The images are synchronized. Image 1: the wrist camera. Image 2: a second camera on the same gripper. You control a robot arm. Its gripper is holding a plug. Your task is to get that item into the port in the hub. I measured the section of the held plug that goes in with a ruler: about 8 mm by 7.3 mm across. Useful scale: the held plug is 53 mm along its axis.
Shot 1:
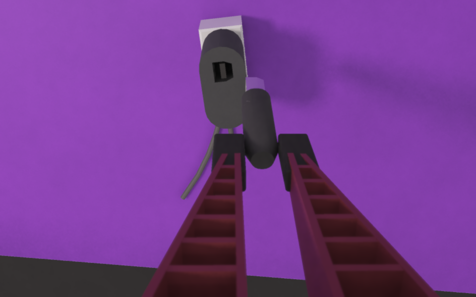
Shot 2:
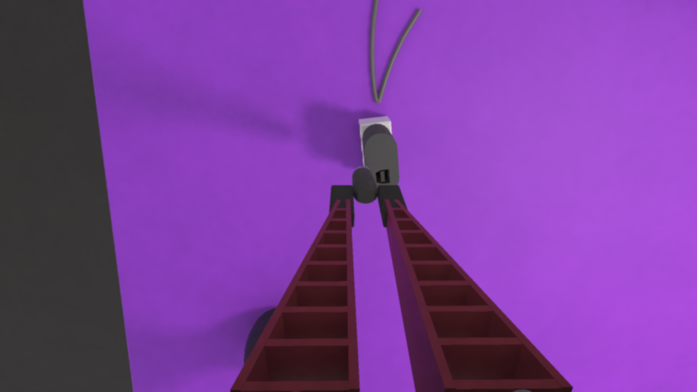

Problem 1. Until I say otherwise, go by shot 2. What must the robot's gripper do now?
Tilt the plug's back end 7° to the far side, pivoting on its leading end. Twist it 7° counterclockwise, as seen from its back end. Shift the plug 11.5 mm right and 7.1 mm to the far side. Then push it straight in.
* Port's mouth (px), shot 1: (223, 71)
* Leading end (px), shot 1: (254, 85)
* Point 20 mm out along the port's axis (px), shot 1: (222, 88)
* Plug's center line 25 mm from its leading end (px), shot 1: (257, 116)
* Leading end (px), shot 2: (361, 173)
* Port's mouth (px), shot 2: (382, 176)
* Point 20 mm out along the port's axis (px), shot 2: (386, 188)
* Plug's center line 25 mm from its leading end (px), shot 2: (363, 182)
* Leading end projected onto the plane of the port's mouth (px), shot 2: (361, 170)
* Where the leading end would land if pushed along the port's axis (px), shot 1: (253, 81)

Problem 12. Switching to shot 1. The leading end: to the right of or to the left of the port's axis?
Right

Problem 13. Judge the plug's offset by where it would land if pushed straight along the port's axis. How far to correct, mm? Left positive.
12.6 mm
